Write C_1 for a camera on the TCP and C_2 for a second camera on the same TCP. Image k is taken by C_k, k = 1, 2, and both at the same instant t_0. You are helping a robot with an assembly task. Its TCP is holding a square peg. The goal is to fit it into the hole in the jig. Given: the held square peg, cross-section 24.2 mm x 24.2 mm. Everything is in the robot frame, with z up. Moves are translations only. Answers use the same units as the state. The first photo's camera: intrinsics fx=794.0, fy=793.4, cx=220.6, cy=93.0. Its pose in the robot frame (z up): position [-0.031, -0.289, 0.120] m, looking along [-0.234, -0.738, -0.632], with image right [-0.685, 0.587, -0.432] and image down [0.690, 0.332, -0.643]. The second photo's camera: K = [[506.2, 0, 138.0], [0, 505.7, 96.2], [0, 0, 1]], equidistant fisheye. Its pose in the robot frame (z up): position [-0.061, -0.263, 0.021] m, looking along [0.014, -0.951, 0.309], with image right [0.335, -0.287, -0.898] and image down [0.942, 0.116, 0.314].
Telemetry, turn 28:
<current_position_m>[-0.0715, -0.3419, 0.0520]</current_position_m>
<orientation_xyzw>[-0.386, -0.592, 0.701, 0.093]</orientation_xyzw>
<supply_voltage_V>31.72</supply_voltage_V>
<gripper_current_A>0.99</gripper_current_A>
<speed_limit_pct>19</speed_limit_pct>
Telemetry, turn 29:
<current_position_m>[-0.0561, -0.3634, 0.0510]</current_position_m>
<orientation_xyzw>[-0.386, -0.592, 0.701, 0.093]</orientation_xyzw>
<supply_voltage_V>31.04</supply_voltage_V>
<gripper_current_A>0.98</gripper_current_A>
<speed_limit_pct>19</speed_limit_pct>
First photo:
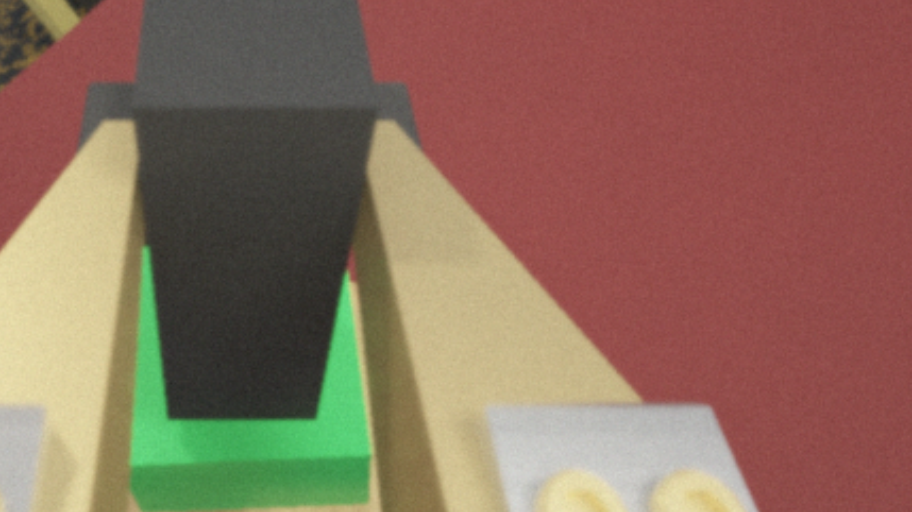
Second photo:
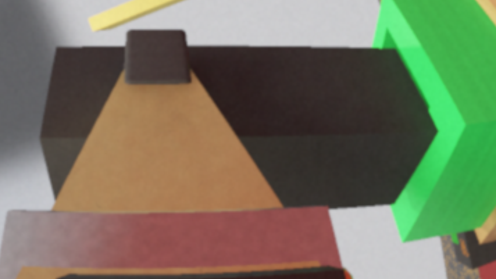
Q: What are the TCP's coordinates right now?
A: [-0.0561, -0.3634, 0.0510]
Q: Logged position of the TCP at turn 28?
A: [-0.0715, -0.3419, 0.0520]
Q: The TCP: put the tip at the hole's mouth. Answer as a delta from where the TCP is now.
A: [-0.0037, -0.0048, -0.0015]
